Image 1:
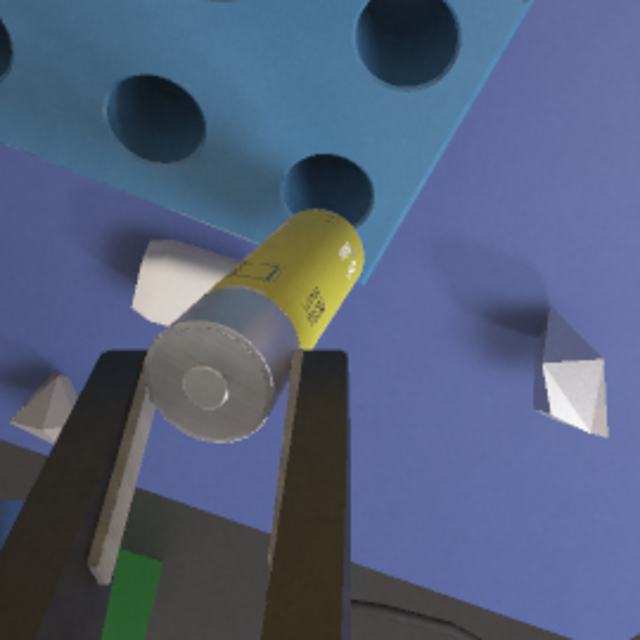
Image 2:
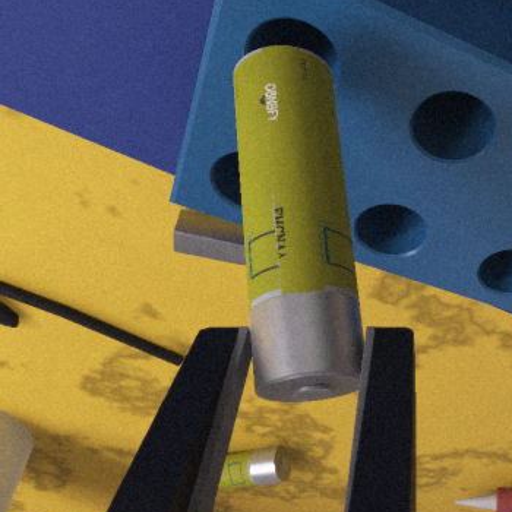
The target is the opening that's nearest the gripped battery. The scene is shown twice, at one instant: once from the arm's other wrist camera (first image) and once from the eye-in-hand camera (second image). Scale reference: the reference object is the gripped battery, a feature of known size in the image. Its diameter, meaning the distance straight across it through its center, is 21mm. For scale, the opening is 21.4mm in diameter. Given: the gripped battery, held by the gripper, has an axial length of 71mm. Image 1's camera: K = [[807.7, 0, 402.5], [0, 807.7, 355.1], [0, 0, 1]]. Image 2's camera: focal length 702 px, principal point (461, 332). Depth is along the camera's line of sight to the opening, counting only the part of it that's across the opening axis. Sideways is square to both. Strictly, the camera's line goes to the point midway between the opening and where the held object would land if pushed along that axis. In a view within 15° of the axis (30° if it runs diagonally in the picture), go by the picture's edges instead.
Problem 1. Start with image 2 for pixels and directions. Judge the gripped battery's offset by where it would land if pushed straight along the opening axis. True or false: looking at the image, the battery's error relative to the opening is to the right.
False
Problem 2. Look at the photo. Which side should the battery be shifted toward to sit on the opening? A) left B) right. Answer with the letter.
B
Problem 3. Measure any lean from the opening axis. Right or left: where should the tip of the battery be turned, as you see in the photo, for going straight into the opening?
right
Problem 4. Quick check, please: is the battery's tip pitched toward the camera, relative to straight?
Yes
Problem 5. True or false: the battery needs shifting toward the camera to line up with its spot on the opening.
False
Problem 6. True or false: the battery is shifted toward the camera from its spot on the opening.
True
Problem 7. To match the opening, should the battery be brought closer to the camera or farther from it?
Farther
